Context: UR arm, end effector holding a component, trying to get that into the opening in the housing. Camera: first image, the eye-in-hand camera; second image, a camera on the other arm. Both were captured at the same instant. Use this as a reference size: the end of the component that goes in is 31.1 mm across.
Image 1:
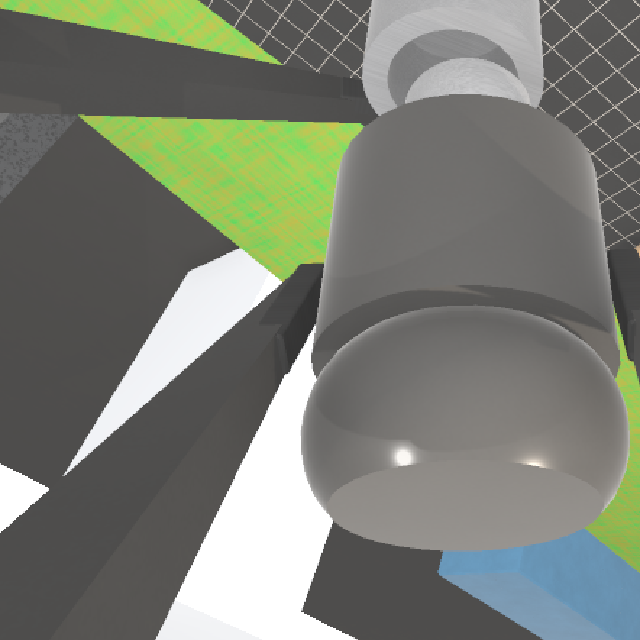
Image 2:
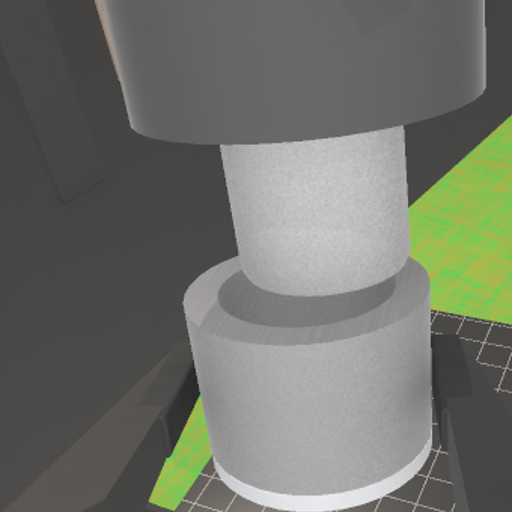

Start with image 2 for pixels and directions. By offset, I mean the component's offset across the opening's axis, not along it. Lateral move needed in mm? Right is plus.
-4.0 mm
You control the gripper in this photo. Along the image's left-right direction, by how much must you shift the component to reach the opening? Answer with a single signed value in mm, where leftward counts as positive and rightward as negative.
+4.0 mm
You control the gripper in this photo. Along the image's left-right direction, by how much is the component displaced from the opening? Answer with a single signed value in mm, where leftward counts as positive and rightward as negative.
-4.0 mm
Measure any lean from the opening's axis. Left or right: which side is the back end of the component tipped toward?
Left
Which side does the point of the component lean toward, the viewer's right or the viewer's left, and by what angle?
The viewer's right, 2°
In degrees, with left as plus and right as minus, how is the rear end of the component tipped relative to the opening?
+2°
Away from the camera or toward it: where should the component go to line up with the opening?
Toward it
